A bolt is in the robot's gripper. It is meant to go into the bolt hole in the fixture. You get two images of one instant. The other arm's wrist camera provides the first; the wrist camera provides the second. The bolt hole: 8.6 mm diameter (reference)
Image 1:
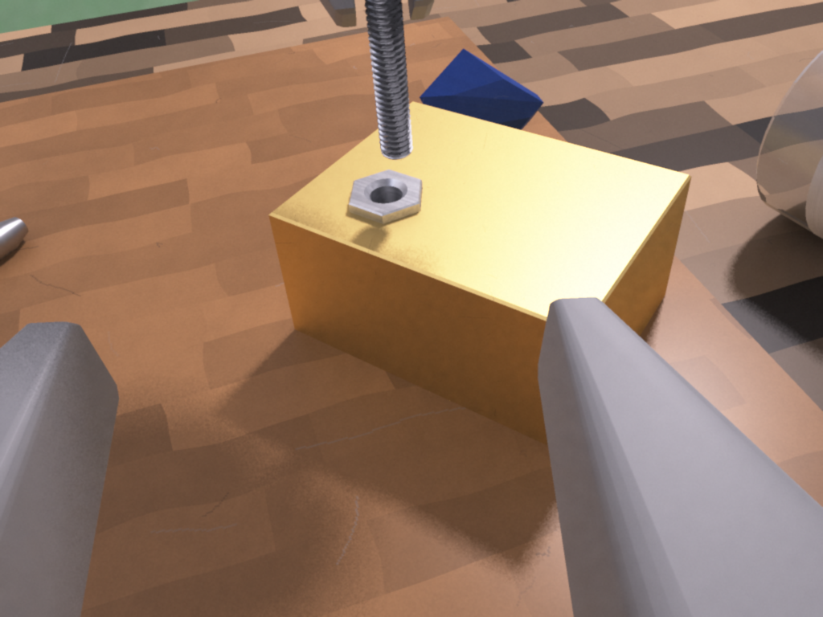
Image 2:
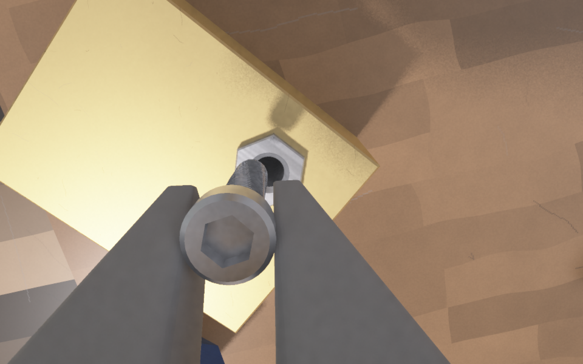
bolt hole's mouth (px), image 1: [385, 190]
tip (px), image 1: [396, 150]
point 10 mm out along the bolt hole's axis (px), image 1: [382, 157]
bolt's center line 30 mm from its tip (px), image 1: [386, 37]
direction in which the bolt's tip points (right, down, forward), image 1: [0.06, 0.65, 0.76]
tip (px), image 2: [251, 175]
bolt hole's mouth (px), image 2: [268, 173]
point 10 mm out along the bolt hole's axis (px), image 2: [267, 183]
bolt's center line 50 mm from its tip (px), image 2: [228, 238]
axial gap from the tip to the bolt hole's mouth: 13.4 mm
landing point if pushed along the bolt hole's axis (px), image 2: [254, 161]
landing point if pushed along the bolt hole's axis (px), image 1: [400, 196]

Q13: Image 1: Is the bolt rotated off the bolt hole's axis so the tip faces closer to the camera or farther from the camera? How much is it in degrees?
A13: farther, 6°

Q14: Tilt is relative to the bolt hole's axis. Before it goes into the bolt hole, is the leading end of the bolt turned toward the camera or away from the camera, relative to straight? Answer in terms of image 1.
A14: away

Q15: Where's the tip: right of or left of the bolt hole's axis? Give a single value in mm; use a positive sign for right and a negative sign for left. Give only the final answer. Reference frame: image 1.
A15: 3.7

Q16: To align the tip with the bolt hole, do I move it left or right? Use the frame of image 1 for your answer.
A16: left
